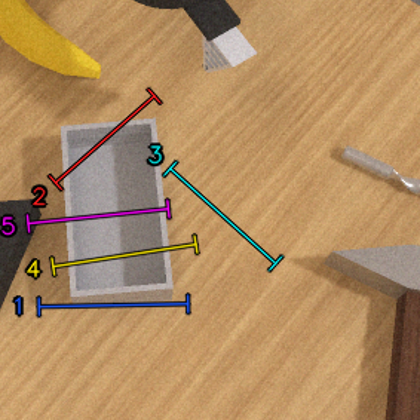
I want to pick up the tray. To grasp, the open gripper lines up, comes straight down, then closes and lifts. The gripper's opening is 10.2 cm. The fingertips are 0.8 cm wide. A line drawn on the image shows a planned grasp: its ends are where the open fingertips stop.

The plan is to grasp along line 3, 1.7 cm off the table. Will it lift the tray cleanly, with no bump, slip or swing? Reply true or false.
false
